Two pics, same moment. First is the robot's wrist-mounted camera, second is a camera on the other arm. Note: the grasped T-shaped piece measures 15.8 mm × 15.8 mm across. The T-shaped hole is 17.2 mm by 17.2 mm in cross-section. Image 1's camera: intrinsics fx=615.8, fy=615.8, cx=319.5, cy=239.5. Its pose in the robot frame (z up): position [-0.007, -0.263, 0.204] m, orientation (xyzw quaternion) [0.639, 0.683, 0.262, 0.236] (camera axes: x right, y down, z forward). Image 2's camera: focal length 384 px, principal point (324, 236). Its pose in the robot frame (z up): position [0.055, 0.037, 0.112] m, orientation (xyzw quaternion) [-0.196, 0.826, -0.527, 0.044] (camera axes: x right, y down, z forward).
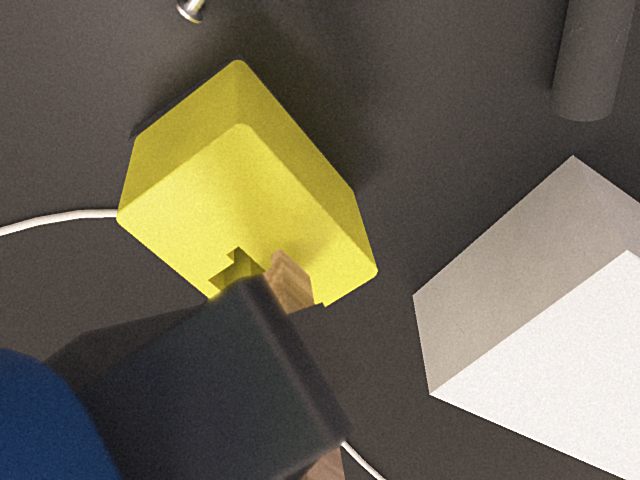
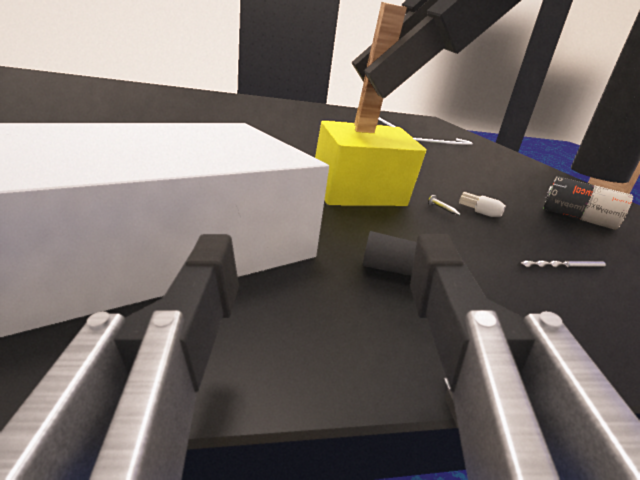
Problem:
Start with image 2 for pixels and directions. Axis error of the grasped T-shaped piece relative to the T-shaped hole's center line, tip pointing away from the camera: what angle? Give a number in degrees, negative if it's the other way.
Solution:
0
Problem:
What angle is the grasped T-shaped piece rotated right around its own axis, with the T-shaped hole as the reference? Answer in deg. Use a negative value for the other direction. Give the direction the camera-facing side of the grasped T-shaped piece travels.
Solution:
+1
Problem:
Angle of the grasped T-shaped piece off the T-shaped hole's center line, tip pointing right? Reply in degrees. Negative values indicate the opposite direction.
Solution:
0
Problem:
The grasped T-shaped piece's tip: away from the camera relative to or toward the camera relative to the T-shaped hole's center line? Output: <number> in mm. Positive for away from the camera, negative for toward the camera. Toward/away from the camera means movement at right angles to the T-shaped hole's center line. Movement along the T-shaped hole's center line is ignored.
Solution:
-13.8
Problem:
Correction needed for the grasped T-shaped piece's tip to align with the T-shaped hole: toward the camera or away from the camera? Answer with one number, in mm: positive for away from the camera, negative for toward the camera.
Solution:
+13.8
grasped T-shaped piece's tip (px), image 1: (276, 275)
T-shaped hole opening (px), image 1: (235, 274)
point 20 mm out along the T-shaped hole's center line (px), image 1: (236, 315)
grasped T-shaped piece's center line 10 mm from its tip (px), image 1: (278, 295)
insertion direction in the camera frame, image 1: [-0.12, -0.59, 0.79]
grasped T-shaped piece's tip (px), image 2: (361, 128)
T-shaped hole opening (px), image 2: (362, 129)
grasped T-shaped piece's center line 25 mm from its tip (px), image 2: (369, 96)
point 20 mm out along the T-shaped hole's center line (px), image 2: (368, 104)
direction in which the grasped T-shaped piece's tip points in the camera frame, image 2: [-0.17, 0.82, 0.55]
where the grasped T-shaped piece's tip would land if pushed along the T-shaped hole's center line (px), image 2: (360, 134)
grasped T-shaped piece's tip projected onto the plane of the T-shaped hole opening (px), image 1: (275, 266)
